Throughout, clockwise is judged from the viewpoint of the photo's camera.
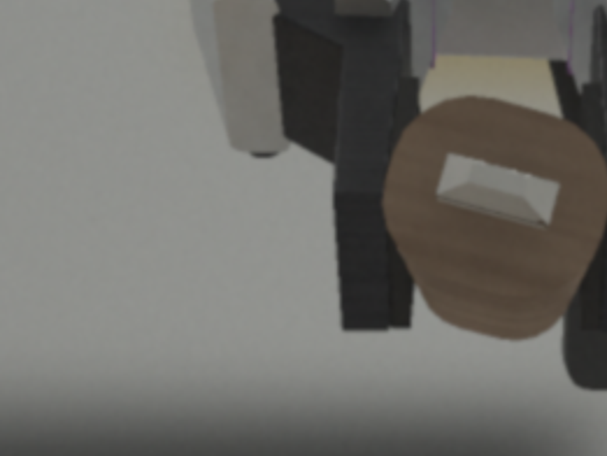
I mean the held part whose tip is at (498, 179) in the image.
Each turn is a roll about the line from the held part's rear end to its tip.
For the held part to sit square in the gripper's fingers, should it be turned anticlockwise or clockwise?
Anticlockwise
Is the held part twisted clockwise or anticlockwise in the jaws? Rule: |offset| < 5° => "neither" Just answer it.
Clockwise
